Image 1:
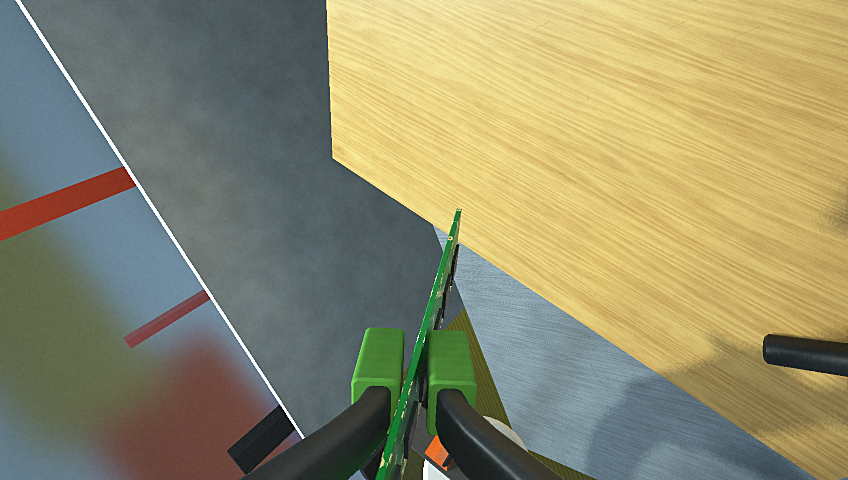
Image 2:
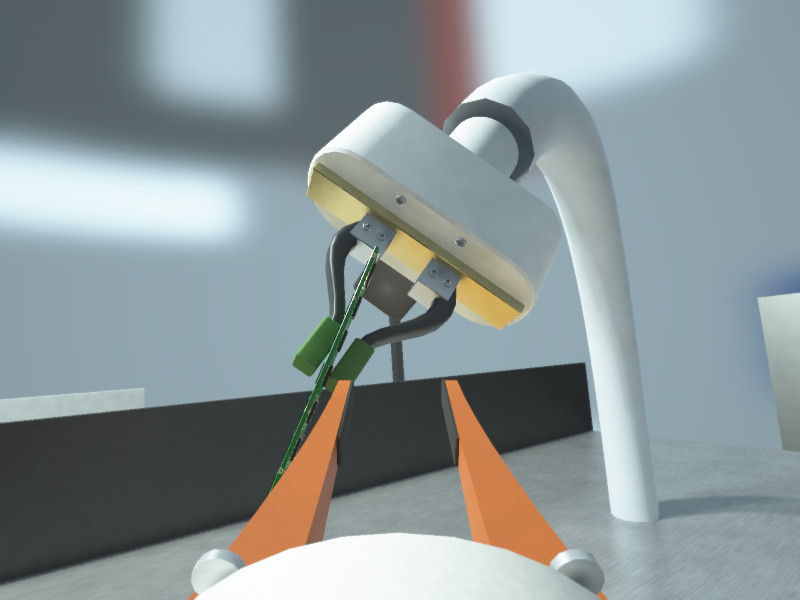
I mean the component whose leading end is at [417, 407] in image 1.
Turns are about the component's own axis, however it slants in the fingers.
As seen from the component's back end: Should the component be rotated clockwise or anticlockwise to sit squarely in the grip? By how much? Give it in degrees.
anticlockwise, 12°

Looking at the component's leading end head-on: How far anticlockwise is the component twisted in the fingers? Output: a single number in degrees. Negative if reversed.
12

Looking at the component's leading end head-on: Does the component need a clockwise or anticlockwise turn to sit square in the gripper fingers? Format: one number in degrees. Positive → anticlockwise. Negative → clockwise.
-12
